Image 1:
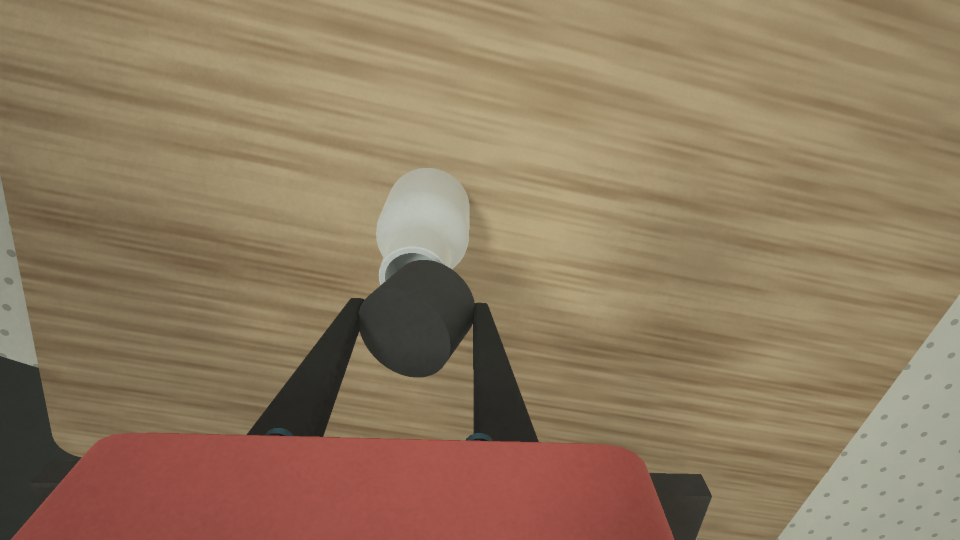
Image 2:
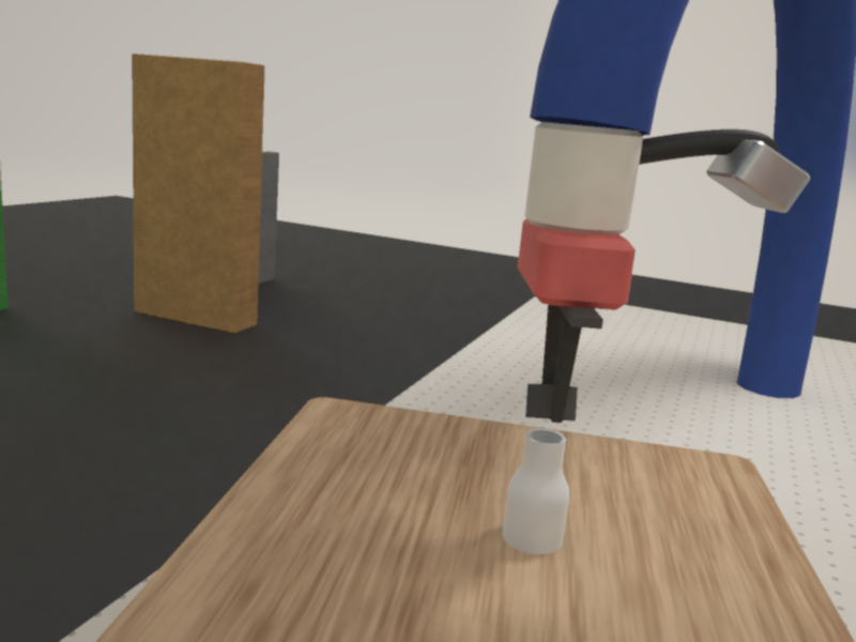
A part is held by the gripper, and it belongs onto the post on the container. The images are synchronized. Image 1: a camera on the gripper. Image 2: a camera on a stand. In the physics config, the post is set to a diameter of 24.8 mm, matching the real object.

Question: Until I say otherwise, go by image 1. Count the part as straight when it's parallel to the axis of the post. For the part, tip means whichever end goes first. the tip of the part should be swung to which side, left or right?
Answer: left

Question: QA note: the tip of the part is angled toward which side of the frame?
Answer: Right

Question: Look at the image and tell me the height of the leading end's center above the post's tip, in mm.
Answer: 14 mm

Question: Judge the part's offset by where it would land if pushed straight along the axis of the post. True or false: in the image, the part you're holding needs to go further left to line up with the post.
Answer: True

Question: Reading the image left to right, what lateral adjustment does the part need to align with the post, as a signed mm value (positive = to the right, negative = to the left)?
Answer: -8 mm

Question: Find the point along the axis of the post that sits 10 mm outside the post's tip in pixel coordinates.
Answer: [410, 293]

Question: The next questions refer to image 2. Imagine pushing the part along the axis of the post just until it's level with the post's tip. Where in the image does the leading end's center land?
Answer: [547, 441]

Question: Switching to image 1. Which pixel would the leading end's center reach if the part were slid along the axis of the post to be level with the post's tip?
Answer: [435, 280]

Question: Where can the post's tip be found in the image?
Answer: [413, 278]

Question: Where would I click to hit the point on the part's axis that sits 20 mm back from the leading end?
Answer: [403, 333]

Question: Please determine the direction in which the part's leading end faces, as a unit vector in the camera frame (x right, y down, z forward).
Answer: [0.34, -0.40, 0.85]

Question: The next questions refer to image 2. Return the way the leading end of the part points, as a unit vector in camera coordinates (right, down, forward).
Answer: [-0.08, 0.99, -0.11]

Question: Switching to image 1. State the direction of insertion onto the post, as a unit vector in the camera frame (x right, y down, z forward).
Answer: [-0.02, -0.45, 0.89]

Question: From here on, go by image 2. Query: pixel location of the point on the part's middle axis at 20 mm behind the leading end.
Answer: [552, 386]

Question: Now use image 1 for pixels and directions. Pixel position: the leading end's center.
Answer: [432, 301]

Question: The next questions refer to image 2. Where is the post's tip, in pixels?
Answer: [546, 436]

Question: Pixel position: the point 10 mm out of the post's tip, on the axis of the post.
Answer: [548, 421]

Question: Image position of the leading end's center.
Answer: [550, 419]
